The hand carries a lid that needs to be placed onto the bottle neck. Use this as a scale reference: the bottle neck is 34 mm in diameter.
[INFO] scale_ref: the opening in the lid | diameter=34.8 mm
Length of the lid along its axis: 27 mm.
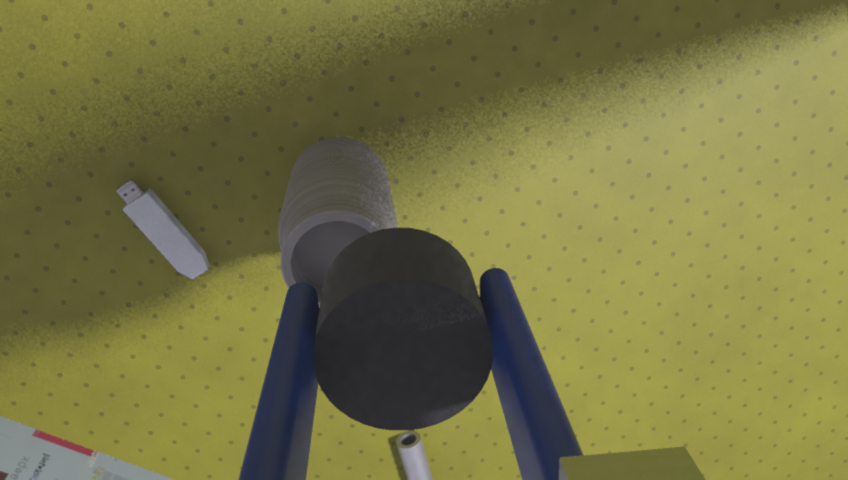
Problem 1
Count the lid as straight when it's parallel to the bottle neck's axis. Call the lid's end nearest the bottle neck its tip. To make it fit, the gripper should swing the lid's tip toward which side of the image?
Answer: Left
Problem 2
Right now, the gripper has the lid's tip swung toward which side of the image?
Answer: Right
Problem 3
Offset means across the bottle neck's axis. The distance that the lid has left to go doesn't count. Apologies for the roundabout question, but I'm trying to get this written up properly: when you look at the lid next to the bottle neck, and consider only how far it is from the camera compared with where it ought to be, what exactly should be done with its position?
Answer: Move it farther from the camera
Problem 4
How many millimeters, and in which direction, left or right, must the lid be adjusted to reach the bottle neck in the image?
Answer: 15.9 mm, left
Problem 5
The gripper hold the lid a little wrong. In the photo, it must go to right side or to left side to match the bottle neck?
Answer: Left side
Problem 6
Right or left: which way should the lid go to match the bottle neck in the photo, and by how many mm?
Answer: Left, 15.9 mm
